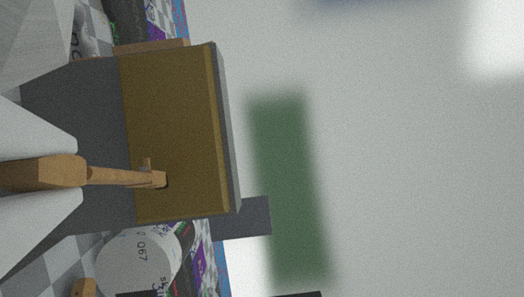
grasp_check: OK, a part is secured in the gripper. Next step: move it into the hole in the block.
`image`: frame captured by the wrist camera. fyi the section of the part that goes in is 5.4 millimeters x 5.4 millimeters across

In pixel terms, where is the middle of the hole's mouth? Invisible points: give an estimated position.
(160, 181)

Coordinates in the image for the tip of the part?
(158, 179)

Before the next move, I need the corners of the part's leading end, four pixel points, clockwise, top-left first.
(152, 174), (164, 173), (165, 185), (153, 186)

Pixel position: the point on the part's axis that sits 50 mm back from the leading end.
(61, 174)

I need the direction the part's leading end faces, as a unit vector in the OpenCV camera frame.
[0.00, 0.16, 0.99]

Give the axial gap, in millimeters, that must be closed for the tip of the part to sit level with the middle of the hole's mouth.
5.3 mm

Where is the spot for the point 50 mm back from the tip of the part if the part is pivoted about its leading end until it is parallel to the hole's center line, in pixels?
(52, 212)

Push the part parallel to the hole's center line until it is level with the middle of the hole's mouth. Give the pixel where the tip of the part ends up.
(164, 178)

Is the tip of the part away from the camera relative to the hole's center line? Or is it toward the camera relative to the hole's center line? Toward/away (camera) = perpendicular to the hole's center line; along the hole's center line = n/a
toward

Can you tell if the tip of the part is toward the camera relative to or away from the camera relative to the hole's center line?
toward

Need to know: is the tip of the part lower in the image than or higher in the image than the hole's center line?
higher

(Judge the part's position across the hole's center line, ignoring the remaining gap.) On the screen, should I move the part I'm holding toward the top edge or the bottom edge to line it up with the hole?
bottom

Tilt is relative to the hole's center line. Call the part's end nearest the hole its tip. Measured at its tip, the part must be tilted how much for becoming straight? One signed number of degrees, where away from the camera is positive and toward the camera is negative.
-4°

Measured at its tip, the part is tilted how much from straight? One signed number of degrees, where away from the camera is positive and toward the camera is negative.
+4°

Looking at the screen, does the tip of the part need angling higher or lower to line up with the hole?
Higher
